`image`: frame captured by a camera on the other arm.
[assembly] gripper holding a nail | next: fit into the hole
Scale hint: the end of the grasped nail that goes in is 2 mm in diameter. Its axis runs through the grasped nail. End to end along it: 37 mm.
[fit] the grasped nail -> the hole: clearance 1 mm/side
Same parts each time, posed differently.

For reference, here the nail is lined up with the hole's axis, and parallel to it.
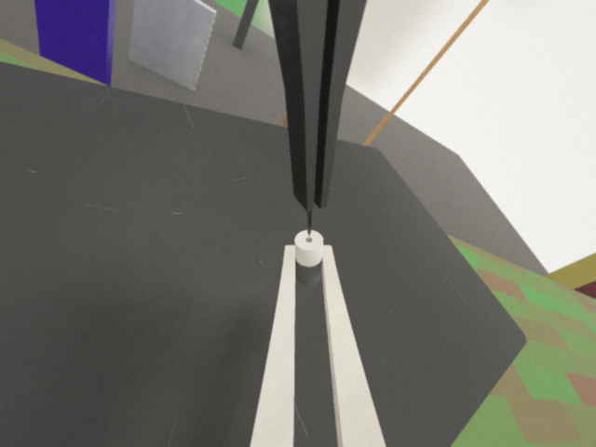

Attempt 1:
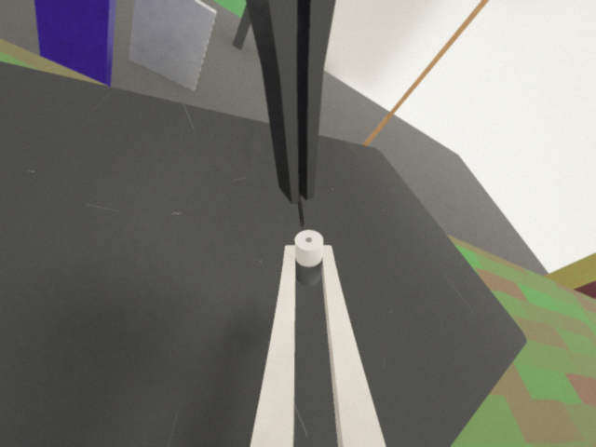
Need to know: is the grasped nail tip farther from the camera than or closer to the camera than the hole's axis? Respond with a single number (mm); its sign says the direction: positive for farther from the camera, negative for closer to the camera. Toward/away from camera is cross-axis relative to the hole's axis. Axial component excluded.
-3

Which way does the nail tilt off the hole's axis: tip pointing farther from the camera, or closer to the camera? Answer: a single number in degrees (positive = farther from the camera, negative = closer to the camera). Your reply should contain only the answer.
3

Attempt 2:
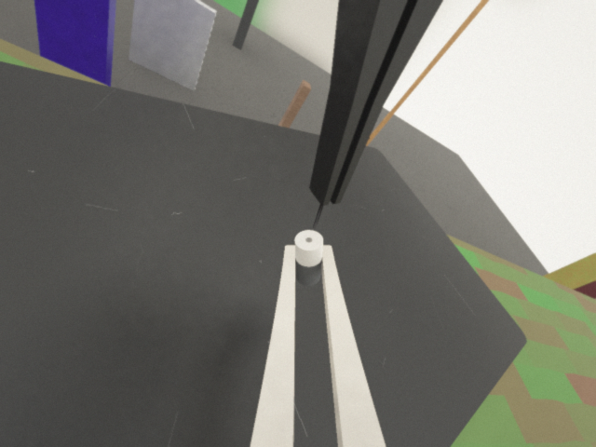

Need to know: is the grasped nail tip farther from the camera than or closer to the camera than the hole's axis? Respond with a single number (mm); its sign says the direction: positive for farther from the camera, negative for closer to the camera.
9

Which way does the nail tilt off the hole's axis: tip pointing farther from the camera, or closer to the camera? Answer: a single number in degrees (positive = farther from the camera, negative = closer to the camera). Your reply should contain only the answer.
-1

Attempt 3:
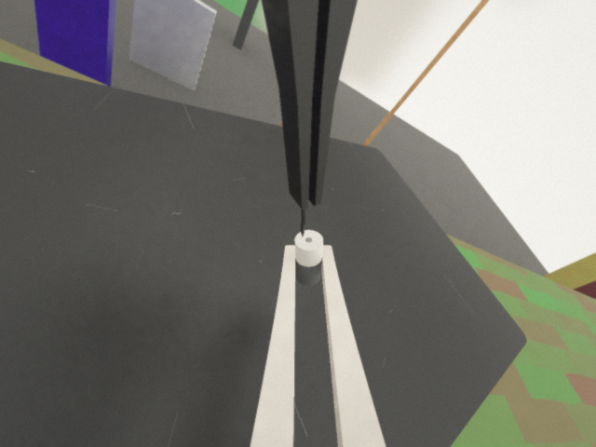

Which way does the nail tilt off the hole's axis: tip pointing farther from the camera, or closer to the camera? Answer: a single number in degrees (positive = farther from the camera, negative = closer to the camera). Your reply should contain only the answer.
-7

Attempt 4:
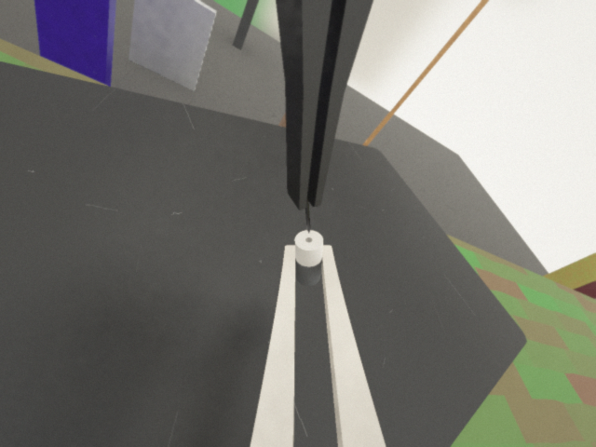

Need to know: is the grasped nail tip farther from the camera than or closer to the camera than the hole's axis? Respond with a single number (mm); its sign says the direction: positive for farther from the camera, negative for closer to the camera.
1

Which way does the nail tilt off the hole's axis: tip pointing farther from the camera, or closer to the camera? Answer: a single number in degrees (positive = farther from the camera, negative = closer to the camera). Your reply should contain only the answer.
2

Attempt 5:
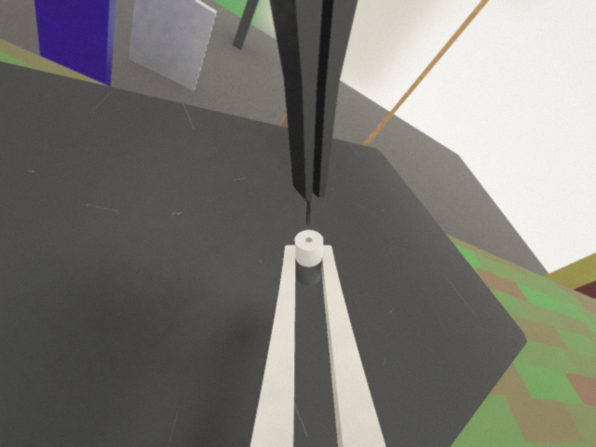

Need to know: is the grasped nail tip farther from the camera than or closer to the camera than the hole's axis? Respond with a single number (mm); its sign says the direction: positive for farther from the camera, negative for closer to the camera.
5

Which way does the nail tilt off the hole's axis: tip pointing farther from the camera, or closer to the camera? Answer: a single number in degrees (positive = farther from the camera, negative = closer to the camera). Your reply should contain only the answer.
-2
